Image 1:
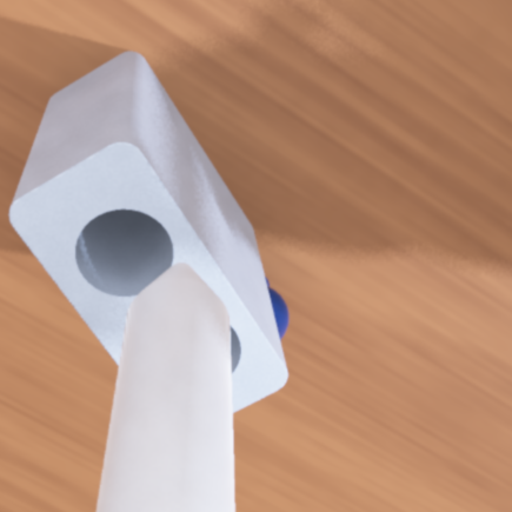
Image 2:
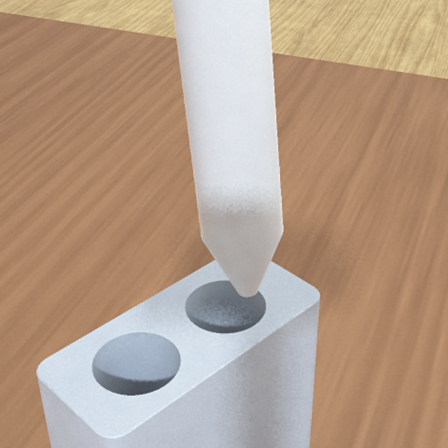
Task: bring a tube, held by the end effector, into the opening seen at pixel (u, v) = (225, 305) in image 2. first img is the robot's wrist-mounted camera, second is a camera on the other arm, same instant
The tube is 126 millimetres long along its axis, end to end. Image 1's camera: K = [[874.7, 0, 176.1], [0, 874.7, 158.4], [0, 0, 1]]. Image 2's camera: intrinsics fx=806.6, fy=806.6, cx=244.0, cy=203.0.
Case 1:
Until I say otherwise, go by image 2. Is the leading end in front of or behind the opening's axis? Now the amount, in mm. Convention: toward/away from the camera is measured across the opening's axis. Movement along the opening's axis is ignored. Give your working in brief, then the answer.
Image 2: leading end at (247, 291), opening at (225, 305)
Image 1: leading end at (181, 272), opening at (124, 253)
Let g be the gap along the axis, d the offset away from image 2's camera, and s the offset to the right in image 2
s ≈ 6.4 mm
In image 2 it looks 3.9 mm out along the axis: 0.76 g + 0.65 d - 0.01 s = 3.9
In image 1 it looks 13.4 mm across the axis (right is positive): -0.99 d + 0.14 s = 13.4
Solving: g = 16.0 mm, d = -12.6 mm
Answer: in front, 12.6 mm
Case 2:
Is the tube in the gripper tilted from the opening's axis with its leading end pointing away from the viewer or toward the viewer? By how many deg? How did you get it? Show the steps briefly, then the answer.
If it were straight, the tube would be seen about 50° from end-on
It's seen about 53° from end-on
Its tail end leans 53 - 50 = 3° away from the viewer, so its leading end points toward the viewer
Answer: toward, 3 degrees
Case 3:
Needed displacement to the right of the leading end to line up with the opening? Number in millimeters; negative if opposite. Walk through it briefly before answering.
Leading end at (247, 291), opening at (225, 305)
Gap along the axis ≈ 16.1 mm
Pushed straight in, it lands at (247, 334)
Its miss has a component of 21.8 px to the right
Scale that way ≈ 3.38 px/mm
Offset = 21.8 / 3.38 = 6.4 mm
Answer: -6.4
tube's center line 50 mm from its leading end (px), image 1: (171, 424)
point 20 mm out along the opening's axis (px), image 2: (224, 252)
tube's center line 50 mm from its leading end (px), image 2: (232, 128)
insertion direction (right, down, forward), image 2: [0.00, 0.83, 0.55]
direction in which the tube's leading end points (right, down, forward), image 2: [0.08, 0.86, 0.51]
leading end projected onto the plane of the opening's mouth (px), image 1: (179, 240)
